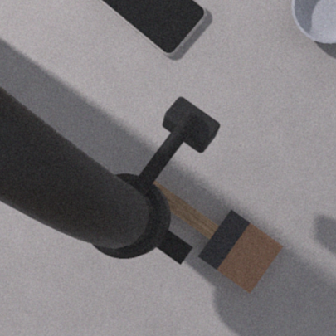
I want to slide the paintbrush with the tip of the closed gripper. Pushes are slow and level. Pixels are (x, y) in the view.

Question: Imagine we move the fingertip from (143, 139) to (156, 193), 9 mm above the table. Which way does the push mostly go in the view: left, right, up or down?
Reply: down

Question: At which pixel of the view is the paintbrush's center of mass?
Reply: (218, 235)

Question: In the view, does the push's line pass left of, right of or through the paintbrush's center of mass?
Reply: Left of it

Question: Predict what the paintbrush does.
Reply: It slides, and turns counterclockwise by about 10° (seen from above).
